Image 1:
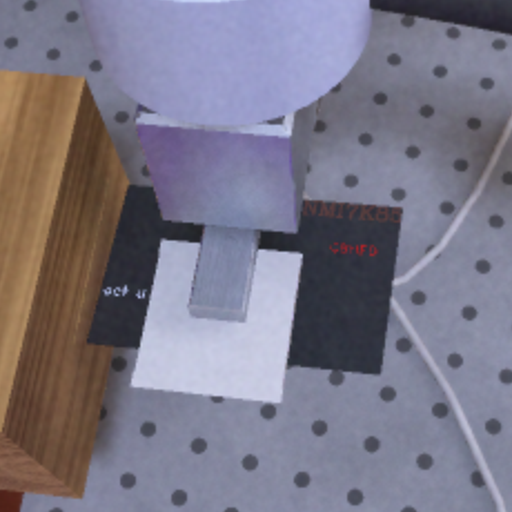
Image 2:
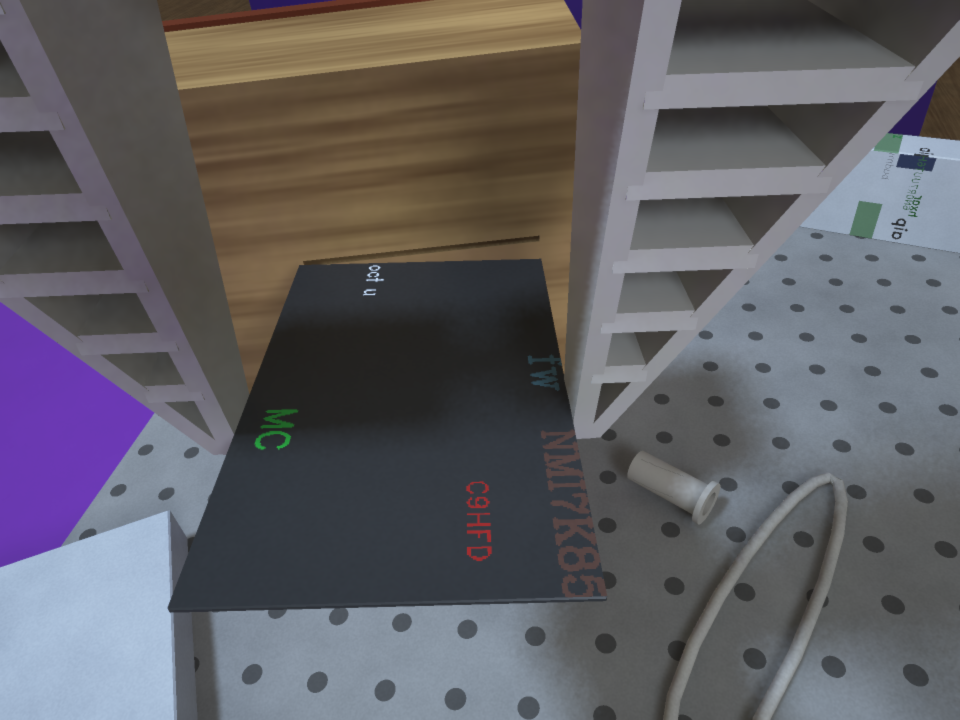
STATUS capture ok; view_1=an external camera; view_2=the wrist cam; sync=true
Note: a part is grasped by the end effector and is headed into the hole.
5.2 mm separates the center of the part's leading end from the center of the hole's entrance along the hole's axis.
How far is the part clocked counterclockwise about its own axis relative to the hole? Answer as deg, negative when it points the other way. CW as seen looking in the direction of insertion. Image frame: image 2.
-5
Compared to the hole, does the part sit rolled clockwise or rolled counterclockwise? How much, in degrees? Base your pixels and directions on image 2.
clockwise, 5 degrees
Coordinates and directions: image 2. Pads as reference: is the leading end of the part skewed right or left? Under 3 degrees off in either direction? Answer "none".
none
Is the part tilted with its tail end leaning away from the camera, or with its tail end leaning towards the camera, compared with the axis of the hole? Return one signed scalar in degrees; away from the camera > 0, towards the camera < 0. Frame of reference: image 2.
-3
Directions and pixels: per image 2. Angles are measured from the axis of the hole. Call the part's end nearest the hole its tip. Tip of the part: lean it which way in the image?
Left
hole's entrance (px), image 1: (91, 259)
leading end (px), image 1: (108, 261)
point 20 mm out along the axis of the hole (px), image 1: (156, 266)
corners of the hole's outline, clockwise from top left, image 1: (107, 180), (108, 182), (74, 343), (72, 341)
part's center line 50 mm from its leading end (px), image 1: (270, 276)
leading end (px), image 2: (420, 263)
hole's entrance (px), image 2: (421, 251)
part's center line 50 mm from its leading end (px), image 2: (406, 411)
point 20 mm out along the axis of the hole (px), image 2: (419, 302)
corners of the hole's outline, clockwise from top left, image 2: (306, 260), (535, 235), (536, 241), (308, 266)
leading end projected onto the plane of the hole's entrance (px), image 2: (420, 250)
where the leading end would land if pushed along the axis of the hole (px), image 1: (91, 259)
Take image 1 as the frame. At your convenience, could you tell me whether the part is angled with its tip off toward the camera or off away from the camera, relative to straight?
Away
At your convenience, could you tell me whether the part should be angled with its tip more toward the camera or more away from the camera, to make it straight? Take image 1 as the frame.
Toward
